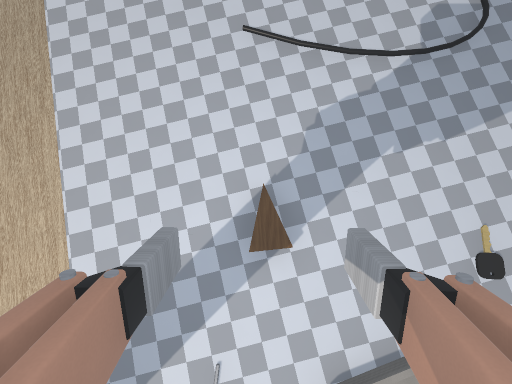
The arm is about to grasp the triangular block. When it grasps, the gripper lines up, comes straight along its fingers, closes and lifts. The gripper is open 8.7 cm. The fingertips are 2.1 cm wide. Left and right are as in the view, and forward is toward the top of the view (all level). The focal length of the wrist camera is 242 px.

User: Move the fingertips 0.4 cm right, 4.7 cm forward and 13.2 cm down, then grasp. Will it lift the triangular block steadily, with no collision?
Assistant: Yes.
